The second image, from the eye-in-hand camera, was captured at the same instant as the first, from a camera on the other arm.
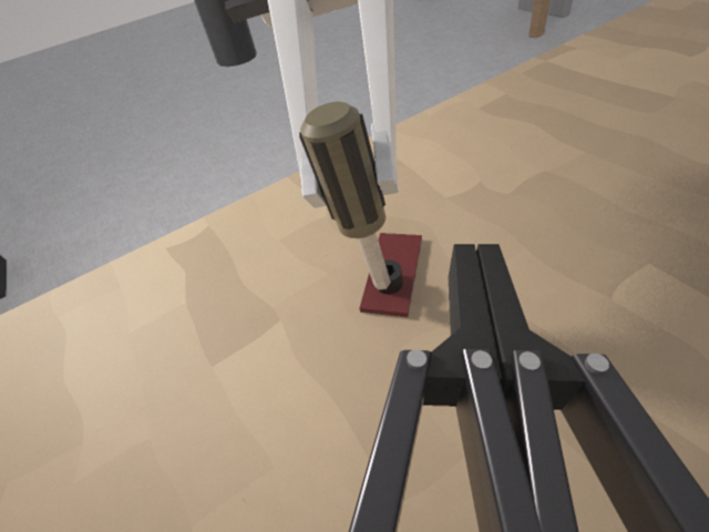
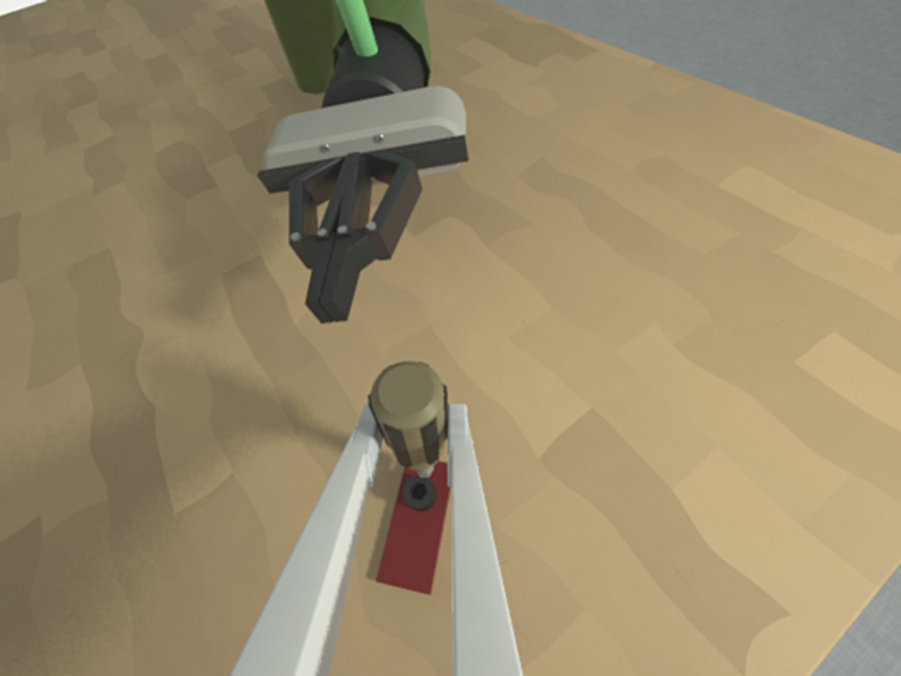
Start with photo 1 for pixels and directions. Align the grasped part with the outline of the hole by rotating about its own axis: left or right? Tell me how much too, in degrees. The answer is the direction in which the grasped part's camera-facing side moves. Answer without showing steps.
11 deg left
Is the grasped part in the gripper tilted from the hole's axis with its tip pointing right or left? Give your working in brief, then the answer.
Tip at [382, 284]
50 mm back along its center line: [360, 218]
If it were straight, that would be at [372, 216]
The difference has a component of 11.6 px left
At about 2.1 px/mm, that's 11.6 / 2.1 = 5.5 mm
Its tail end leans asin(5.5 / 50) = 6° that way, so its tip points right
Answer: Right
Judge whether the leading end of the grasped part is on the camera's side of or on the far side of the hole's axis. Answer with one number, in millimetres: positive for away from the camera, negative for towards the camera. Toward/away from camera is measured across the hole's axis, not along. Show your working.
Photo 1: tip at [382, 284], hole at [387, 270]
Photo 2: tip at [424, 469], hole at [418, 491]
Let g be the gap along the axis, d the offset away from photo 1's camera, and s the offset to the right in photo 1
s ≈ -4.0 mm
In photo 1 it looks -7.4 mm out along the axis: 0.67 g + 0.74 d + 0.01 s = -7.4
In photo 2 it looks 5.6 mm out along the axis: 0.26 g - 0.74 d + 0.62 s = 5.6
Solving: g = 0.8 mm, d = -10.6 mm
Answer: -10.6
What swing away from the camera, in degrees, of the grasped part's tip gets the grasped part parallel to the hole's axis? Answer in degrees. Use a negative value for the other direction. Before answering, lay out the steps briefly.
If it were straight, the grasped part would be seen about 40° from end-on
It's seen about 41° from end-on
Its tail end leans 41 - 40 = 1° away from the camera, so its tip points towards the camera
Answer: 1
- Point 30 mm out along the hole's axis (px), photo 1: [382, 232]
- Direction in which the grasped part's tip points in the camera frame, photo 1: [0.25, 0.66, 0.71]
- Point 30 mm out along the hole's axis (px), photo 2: [406, 478]
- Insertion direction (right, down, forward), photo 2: [0.11, 0.53, 0.84]
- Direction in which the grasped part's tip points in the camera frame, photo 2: [0.00, 0.53, 0.85]
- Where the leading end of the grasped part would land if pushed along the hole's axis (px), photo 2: [424, 469]
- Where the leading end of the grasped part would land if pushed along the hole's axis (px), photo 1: [382, 285]
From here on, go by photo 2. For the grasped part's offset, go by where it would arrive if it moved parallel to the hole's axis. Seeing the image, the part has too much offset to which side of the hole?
The right
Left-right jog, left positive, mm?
3.1 mm
